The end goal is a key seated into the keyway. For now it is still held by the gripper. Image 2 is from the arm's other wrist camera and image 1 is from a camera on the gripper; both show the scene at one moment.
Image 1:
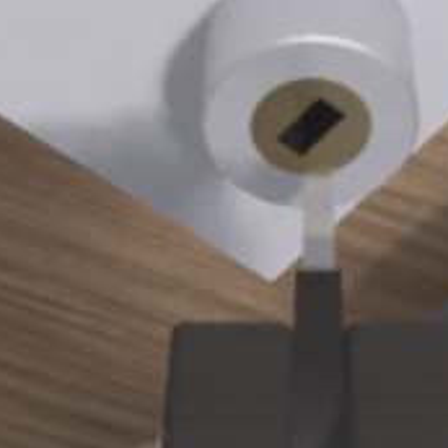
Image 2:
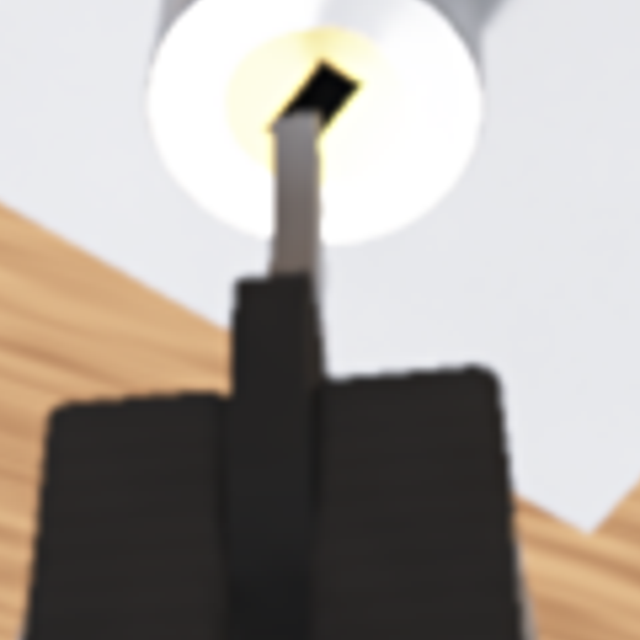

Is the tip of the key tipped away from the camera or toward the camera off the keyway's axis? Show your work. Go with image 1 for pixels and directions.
If it were straight, the key would be seen about 40° from end-on
It's seen about 36° from end-on
Its rear end leans 40 - 36 = 4° toward the camera, so its tip points away from the camera
Answer: Away
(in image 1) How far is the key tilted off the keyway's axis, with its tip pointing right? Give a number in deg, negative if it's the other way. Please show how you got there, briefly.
Tip at (318, 173)
30 mm back along its center line: (318, 389)
If it were straight, that would be at (329, 404)
The difference has a component of 10.2 px left
At about 11.95 px/mm, that's 10.2 / 11.95 = 0.9 mm
Its rear end leans asin(0.9 / 30) = 2° that way, so its tip points right
Answer: 2
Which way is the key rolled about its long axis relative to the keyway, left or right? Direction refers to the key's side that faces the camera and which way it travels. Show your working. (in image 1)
Across its tip, its midline runs from (304, 173) to (332, 173)
Matched to the keyway, that would run from (307, 166) to (329, 181)
So it's rolled about 41° left
Answer: Left
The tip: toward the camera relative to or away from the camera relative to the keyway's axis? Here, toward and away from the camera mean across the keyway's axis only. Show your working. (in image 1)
Image 1: tip at (318, 173), keyway at (310, 127)
Image 2: tip at (298, 127), keyway at (314, 106)
Let g be the gap along the axis, d the offset away from image 1's camera, and s the offset to the right in image 1
s ≈ 0.5 mm
In image 1 it looks 4.5 mm out along the axis: 0.62 g + 0.78 d = 4.5
In image 2 it looks 1.3 mm out along the axis: 0.54 g - 0.82 d + 0.17 s = 1.3
Solving: g = 5.0 mm, d = 1.8 mm
Answer: Away
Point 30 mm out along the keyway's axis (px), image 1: (320, 346)
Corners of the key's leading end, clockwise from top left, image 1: (304, 166), (332, 166), (332, 181), (304, 181)
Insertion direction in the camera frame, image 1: [-0.03, -0.54, 0.84]
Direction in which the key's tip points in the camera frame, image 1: [0.00, -0.49, 0.87]
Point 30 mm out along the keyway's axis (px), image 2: (296, 403)
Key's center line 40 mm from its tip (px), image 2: (298, 595)
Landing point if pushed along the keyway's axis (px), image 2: (301, 83)
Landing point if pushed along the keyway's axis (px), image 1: (316, 141)
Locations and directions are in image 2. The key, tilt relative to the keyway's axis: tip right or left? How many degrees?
Left, 2°
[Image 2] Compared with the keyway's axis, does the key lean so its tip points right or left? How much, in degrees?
Left, 2°
